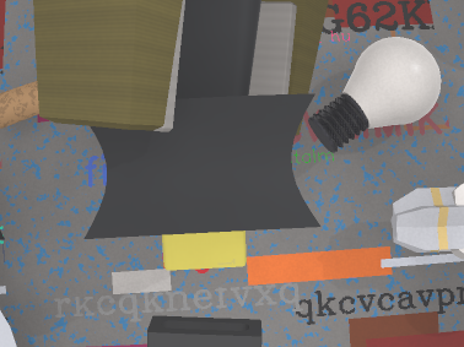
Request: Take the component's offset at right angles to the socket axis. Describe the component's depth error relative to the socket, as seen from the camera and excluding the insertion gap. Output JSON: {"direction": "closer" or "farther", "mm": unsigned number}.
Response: {"direction": "farther", "mm": 2}

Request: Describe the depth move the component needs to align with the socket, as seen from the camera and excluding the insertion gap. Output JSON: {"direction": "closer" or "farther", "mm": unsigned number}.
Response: {"direction": "closer", "mm": 2}

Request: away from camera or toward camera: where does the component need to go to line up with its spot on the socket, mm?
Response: toward camera, 2 mm

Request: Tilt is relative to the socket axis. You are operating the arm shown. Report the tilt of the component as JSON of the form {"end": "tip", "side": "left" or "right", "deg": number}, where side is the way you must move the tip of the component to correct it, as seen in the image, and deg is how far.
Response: {"end": "tip", "side": "left", "deg": 4}

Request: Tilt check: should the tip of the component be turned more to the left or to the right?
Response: left

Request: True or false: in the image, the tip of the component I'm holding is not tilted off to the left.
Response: True

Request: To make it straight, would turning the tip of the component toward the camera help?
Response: No

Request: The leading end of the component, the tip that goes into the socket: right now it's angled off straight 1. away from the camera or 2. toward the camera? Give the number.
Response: 2
